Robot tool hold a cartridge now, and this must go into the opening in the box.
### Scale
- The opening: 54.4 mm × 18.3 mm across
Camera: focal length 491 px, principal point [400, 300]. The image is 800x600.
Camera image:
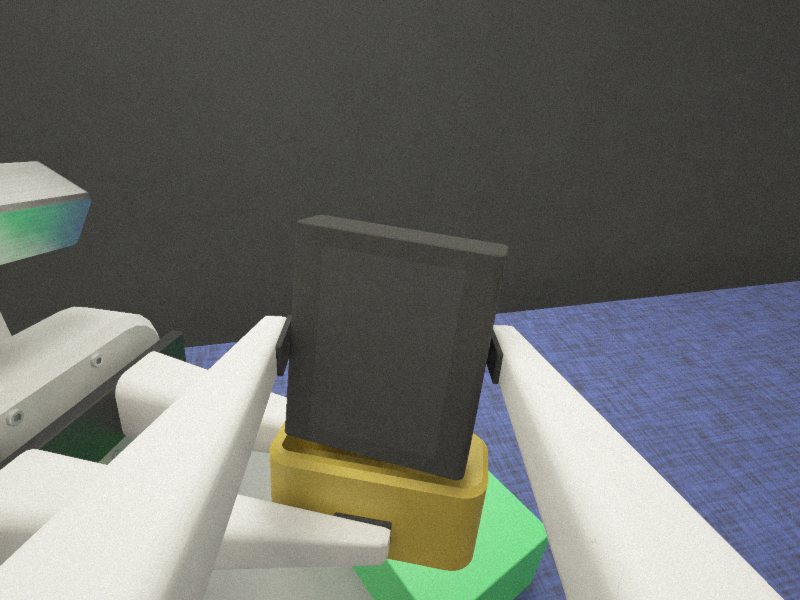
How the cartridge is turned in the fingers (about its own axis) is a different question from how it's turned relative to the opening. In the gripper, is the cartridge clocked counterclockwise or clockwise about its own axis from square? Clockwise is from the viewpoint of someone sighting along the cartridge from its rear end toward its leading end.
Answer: Clockwise
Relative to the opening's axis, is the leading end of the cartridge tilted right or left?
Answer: Left
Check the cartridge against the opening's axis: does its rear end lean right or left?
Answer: Right
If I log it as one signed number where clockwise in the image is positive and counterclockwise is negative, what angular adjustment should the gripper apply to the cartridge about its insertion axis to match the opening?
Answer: -6°
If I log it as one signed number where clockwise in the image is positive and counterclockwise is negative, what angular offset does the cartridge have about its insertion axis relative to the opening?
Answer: 6°
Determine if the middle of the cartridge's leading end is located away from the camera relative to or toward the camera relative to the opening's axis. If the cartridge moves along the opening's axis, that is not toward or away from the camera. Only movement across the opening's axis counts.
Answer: Toward
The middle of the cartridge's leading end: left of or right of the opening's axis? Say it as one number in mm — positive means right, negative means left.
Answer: 0.4
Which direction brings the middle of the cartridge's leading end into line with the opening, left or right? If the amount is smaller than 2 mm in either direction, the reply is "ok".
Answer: ok
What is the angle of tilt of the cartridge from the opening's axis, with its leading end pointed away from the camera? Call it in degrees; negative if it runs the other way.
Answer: -7
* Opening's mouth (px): [375, 444]
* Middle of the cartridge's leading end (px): [377, 441]
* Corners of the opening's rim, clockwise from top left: [300, 411], [466, 440], [463, 482], [278, 449]
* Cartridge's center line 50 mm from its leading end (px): [397, 278]
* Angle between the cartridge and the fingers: 98 degrees
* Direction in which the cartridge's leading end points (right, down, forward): [-0.12, 0.95, 0.30]
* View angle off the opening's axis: 49 degrees
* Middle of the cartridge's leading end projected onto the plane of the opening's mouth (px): [376, 452]
